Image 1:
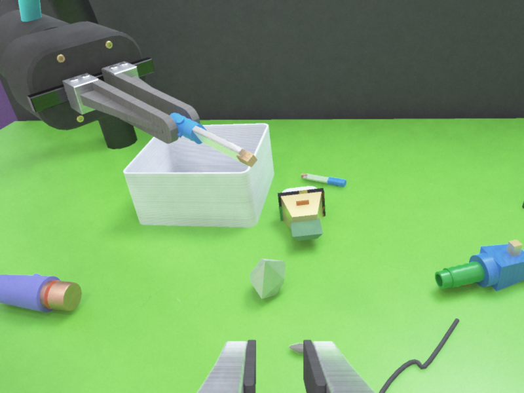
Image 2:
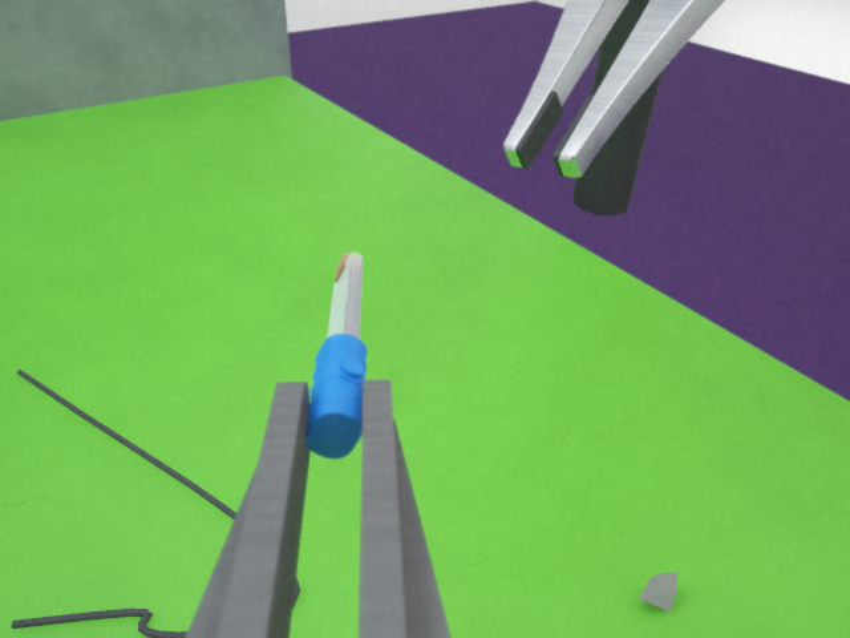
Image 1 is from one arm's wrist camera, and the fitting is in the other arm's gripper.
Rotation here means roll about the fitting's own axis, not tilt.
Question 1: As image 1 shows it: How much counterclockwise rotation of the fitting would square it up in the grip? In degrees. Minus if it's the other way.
-27.5
